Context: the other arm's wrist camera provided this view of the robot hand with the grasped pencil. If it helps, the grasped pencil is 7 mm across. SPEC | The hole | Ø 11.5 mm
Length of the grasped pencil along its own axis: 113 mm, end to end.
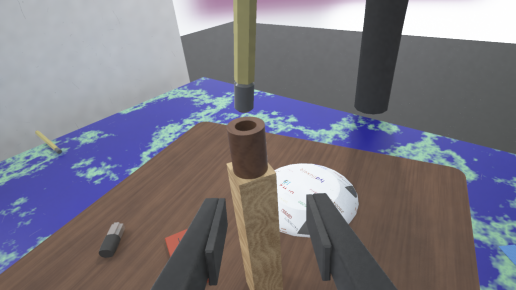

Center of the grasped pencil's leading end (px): [244, 109]
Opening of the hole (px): [245, 125]
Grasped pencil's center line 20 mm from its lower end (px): [244, 55]
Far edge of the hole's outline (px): [245, 120]
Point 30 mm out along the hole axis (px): [239, 70]
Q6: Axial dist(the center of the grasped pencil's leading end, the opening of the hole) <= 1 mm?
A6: No
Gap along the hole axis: 28.0 mm
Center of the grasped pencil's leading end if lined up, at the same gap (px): [239, 74]
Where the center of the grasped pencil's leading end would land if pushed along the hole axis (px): [250, 169]
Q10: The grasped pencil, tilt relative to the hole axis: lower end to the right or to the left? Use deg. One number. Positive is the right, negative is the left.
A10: -6
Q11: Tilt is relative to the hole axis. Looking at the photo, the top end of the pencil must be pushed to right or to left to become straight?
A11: left
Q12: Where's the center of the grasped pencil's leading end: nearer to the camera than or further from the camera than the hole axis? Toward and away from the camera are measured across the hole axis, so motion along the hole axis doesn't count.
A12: Nearer
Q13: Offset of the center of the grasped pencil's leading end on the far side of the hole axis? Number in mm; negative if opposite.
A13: -39.0
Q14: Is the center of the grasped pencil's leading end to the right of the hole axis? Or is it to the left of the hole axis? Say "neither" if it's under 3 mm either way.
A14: neither
